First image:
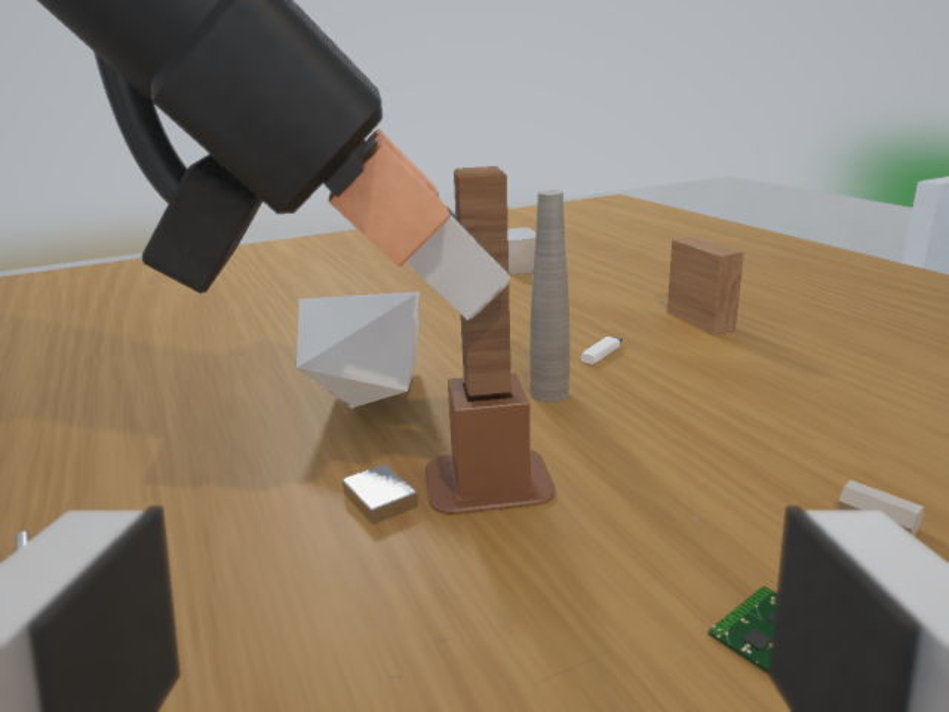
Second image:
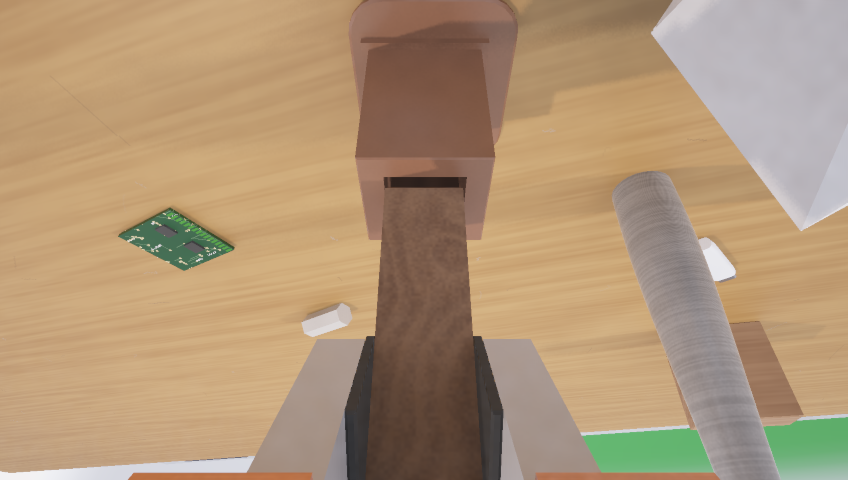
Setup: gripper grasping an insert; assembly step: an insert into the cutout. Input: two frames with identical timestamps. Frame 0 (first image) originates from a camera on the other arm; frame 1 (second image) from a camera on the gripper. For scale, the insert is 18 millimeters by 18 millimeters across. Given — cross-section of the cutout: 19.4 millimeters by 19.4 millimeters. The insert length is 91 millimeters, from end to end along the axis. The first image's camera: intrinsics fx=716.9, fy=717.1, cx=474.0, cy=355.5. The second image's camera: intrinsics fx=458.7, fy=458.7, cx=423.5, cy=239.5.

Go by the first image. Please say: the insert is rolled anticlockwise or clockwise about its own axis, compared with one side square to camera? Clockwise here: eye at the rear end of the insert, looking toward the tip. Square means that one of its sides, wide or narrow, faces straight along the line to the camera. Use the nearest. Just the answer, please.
Anticlockwise
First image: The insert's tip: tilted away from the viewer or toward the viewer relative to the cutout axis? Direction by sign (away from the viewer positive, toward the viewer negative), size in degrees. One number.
0
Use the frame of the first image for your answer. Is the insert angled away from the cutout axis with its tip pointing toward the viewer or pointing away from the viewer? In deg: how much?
0°
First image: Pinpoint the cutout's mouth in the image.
x=487, y=390
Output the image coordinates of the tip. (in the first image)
x=486, y=386
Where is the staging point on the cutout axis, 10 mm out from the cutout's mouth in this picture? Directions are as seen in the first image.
x=486, y=369
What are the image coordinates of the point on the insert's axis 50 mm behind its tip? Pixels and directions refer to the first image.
x=483, y=274
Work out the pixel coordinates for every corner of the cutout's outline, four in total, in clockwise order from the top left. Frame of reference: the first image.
x=462, y=382, x=505, y=379, x=513, y=397, x=467, y=402
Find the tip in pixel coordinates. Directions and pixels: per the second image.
x=424, y=209
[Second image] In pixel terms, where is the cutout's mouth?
x=425, y=204
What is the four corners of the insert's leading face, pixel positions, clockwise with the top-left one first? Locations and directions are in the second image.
x=389, y=187, x=458, y=187, x=454, y=229, x=393, y=229
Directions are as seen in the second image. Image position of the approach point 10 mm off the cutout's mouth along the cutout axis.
x=425, y=236
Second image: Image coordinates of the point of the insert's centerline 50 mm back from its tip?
x=424, y=419
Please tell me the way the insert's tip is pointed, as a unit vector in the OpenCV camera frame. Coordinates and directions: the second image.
[0.00, -0.81, 0.59]
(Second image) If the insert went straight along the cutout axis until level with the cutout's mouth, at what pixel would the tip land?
x=424, y=204
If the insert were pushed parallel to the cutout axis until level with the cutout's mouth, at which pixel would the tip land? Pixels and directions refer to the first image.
x=487, y=390
